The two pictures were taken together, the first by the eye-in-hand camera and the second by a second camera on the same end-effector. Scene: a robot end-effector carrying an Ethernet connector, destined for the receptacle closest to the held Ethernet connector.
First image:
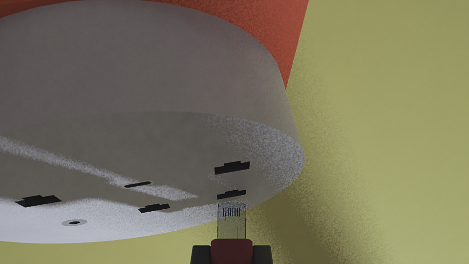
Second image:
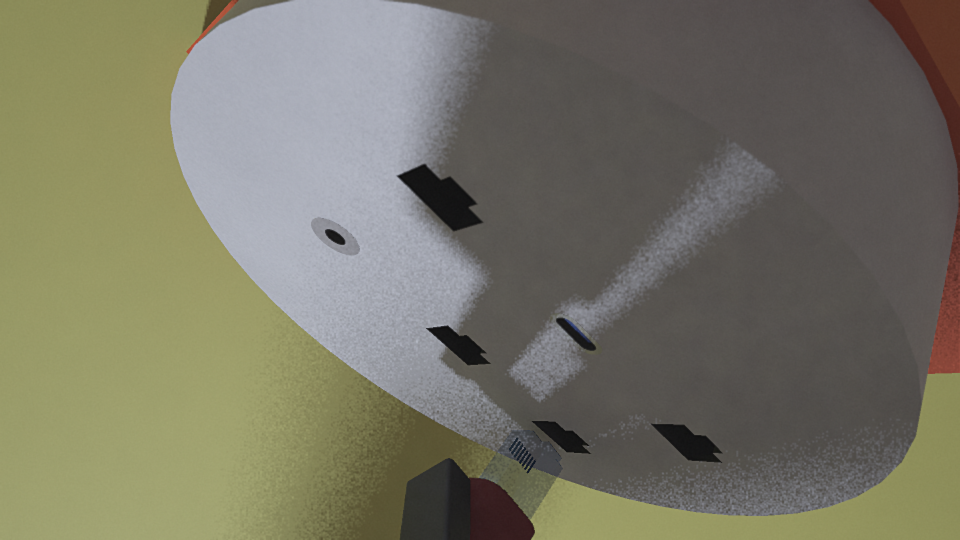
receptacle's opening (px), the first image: (231, 194)
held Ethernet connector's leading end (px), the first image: (231, 205)
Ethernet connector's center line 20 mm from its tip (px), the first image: (231, 253)
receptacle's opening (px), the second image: (561, 437)
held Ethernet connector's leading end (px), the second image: (538, 448)
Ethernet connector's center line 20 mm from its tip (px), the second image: (487, 524)
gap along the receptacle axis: 3.2 mm
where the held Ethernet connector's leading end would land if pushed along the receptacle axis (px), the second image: (543, 435)
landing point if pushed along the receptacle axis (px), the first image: (230, 198)

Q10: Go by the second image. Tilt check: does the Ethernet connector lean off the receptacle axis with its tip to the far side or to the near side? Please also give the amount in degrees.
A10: far side, 7°

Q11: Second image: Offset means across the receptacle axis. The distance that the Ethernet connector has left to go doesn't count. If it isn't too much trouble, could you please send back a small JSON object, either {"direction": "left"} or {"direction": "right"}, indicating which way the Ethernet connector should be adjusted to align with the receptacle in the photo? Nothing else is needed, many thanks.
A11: {"direction": "right"}

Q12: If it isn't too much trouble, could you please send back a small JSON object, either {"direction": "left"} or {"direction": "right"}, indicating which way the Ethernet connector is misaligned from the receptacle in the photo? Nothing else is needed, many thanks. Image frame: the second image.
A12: {"direction": "left"}

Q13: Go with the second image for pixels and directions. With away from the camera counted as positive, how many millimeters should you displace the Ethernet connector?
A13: -3.4 mm

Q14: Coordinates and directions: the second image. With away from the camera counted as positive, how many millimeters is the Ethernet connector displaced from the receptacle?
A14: 3.4 mm

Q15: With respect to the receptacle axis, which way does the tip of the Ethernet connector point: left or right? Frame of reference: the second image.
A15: right

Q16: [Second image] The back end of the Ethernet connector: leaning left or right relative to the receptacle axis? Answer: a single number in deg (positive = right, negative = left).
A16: -8
